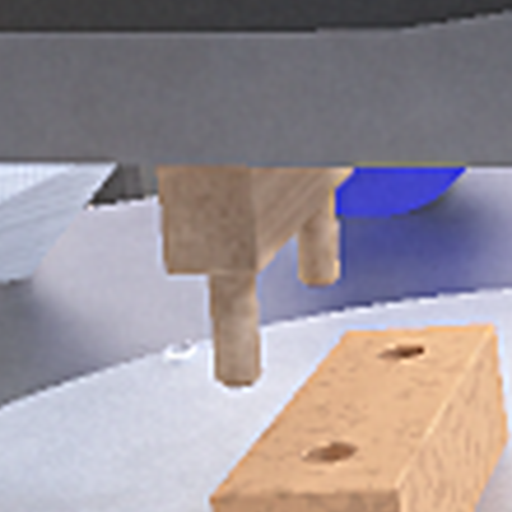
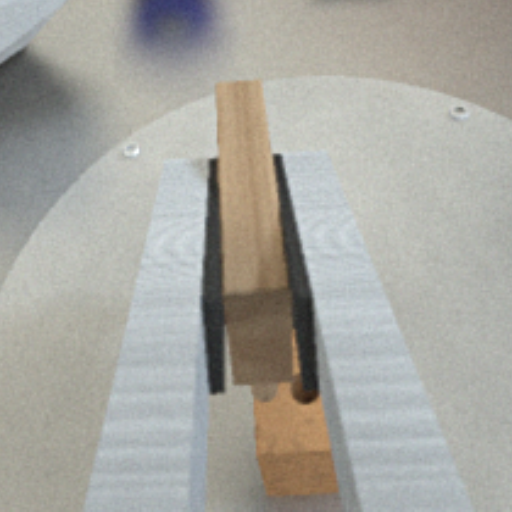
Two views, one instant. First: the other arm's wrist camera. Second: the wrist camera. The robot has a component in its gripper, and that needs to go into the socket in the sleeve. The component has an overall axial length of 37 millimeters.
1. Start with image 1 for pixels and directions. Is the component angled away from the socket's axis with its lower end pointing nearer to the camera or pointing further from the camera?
further
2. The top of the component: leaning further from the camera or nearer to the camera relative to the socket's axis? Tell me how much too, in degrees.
nearer, 3°
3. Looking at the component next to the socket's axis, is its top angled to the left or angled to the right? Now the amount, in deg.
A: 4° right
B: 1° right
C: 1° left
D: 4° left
A
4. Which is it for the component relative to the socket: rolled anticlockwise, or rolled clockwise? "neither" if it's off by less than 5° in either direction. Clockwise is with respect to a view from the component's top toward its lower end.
neither
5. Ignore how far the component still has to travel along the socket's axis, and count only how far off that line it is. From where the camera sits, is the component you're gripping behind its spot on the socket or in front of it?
In front
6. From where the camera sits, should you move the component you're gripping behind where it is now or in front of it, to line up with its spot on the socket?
Behind
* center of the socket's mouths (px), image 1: (367, 398)
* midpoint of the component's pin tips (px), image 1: (282, 328)
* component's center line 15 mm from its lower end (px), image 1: (273, 196)
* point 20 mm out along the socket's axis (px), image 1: (343, 227)
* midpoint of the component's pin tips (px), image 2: (256, 297)
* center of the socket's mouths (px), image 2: (293, 302)
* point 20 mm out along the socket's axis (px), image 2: (282, 238)
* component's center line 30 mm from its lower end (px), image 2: (247, 192)
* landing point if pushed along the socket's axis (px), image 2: (263, 329)
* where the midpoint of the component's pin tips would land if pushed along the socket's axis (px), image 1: (295, 417)
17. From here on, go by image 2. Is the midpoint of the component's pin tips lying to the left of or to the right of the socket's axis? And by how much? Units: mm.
left, 7 mm
